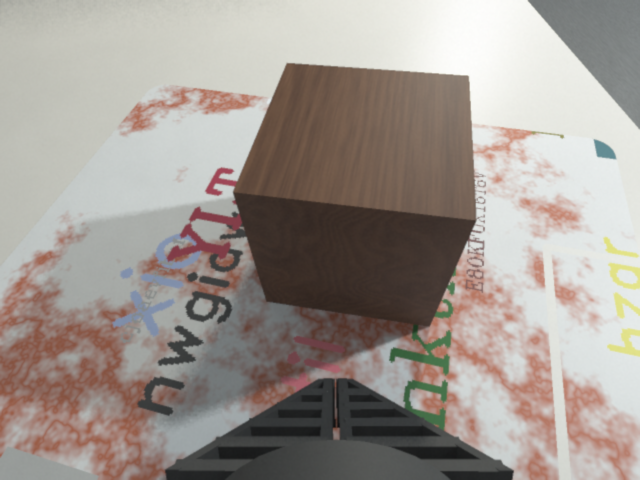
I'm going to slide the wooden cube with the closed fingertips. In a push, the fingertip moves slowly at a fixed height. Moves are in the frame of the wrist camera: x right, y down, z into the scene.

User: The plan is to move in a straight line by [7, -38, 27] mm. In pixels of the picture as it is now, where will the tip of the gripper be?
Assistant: [351, 261]

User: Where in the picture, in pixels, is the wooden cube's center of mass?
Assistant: [359, 197]

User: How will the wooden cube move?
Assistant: It slides along with almost no turn.

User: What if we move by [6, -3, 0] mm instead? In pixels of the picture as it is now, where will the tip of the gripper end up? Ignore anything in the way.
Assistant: [353, 375]
